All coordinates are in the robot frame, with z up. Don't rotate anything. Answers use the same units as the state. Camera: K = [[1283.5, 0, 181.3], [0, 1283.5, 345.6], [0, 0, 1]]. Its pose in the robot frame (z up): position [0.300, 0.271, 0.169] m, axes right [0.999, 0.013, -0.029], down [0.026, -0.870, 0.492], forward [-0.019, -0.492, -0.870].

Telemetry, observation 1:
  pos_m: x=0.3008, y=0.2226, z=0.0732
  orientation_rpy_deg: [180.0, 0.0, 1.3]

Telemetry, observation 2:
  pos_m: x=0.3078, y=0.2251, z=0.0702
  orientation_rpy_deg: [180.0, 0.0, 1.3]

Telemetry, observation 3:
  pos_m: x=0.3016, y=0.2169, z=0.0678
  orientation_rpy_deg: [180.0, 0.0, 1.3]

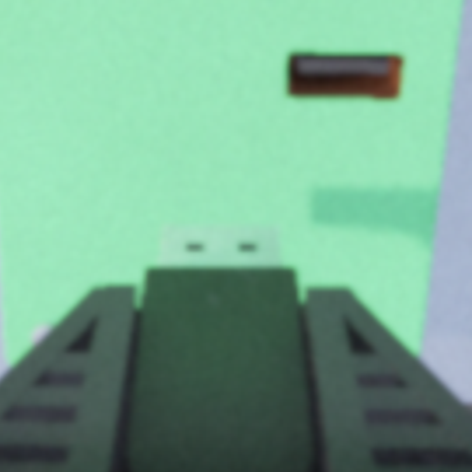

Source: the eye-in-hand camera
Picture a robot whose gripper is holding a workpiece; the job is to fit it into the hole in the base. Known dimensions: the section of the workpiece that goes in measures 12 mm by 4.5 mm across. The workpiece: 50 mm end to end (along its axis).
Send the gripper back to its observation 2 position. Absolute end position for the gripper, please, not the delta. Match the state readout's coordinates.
x=0.3078, y=0.2251, z=0.0702
